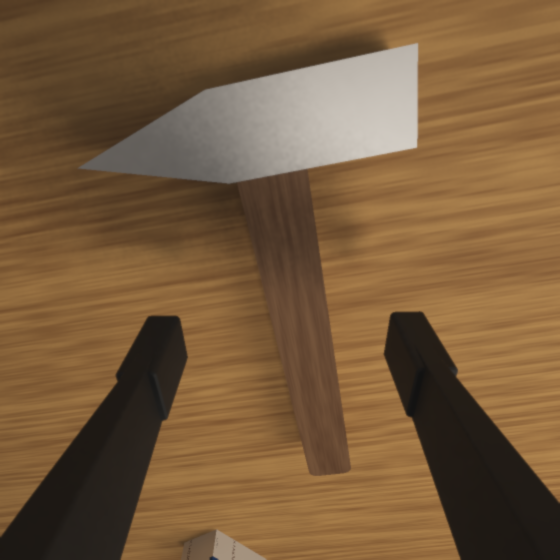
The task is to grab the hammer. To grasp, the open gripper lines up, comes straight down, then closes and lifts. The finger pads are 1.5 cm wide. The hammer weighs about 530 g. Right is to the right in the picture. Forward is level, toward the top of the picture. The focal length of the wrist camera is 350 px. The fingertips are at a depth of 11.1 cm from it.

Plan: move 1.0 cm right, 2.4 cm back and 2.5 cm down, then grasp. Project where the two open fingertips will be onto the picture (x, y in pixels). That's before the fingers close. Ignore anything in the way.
[230, 345] and [385, 343]

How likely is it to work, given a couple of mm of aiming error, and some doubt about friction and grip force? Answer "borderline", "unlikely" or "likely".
unlikely

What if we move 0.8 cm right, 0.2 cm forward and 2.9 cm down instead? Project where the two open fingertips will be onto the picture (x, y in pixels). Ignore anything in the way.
[222, 286] and [388, 283]

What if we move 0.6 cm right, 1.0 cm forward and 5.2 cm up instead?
[138, 484] and [508, 479]
